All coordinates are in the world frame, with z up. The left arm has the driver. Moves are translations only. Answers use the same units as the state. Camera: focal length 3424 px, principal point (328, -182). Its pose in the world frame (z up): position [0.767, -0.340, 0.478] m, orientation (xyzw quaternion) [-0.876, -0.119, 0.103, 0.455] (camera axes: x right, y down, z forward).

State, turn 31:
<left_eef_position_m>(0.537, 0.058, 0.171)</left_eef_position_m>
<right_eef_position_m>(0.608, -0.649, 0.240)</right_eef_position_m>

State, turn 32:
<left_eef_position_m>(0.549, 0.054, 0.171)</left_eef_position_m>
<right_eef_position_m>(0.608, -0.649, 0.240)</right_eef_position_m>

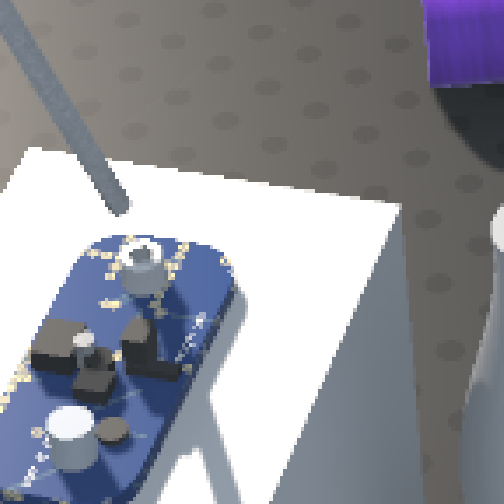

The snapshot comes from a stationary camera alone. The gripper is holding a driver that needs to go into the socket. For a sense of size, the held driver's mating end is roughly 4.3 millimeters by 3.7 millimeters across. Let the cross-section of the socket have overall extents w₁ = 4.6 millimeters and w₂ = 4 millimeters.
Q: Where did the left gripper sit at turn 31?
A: (0.537, 0.058, 0.171)
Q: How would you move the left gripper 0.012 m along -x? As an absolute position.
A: (0.537, 0.054, 0.171)
